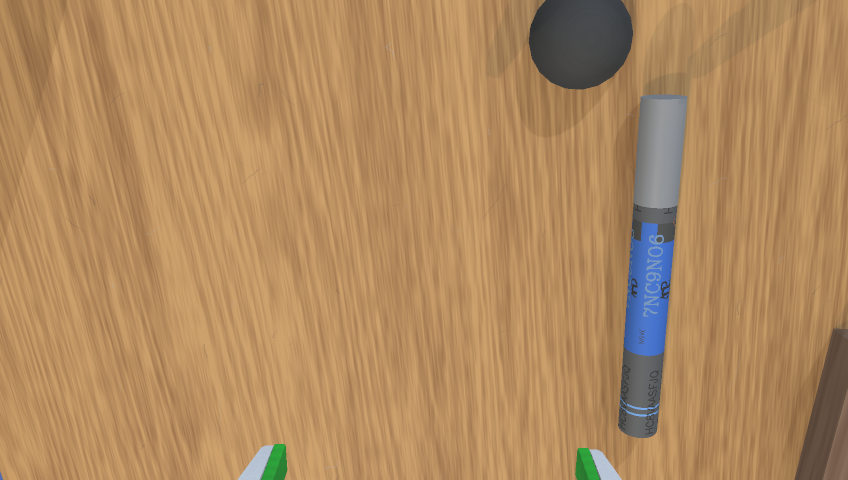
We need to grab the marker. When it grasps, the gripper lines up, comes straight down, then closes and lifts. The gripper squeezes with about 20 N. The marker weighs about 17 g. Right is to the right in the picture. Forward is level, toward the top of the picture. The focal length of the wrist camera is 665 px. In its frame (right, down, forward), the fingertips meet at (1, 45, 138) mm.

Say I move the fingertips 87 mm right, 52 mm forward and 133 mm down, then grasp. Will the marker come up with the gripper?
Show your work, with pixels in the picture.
Open fingertips: (587, 119) and (749, 121)
Their height above the table: 7 mm
Way in: clear.
The fingers overlap it by 9 mm from their tips.
Width at the pads: 15 mm
Once gripped, the pads press on it head-on.
Weight: about 17 g
Center of mass: (649, 274), 61 mm horizontally from the middle of where it's gripped
The pads can hold that.
Answer: Yes.

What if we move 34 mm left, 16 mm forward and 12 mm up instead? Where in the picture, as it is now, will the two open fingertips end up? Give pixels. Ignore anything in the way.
(83, 420) and (408, 424)

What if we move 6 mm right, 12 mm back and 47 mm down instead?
(345, 389) and (558, 392)

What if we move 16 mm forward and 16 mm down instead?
(297, 349) and (566, 352)

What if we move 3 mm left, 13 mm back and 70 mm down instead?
(327, 351) and (518, 354)

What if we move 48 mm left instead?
(58, 454) and (344, 458)
